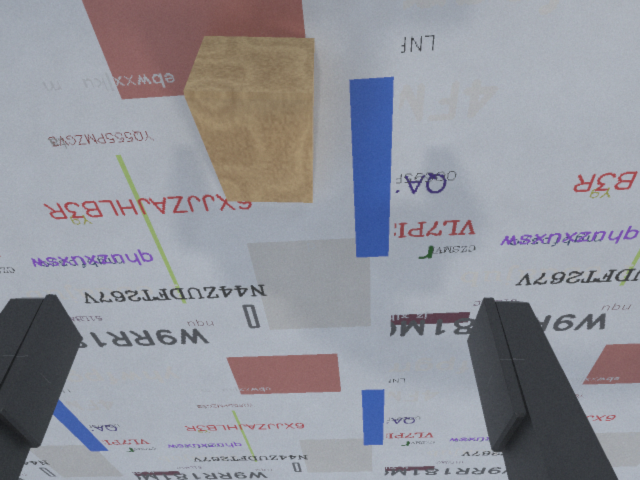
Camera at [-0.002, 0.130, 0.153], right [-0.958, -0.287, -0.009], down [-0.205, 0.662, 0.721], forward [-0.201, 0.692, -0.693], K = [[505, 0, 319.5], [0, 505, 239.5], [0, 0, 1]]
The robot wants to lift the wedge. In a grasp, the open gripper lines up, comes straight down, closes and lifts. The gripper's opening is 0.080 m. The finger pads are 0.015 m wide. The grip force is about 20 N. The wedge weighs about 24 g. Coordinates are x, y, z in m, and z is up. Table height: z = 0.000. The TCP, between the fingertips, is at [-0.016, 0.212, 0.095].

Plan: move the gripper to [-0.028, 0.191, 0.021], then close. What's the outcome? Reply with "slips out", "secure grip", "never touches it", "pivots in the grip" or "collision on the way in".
collision on the way in

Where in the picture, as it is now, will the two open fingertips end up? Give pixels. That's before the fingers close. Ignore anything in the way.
[206, 60] and [497, 62]

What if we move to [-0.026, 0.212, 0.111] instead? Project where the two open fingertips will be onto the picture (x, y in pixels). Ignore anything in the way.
[99, 401] and [544, 404]

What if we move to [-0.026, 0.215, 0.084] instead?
[134, 292] and [496, 294]

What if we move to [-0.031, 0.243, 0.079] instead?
[155, 343] and [453, 345]

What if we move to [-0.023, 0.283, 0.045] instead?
[149, 315] and [367, 317]

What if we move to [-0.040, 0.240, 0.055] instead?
[208, 273] and [474, 274]

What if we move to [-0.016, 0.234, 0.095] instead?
[76, 369] and [425, 372]
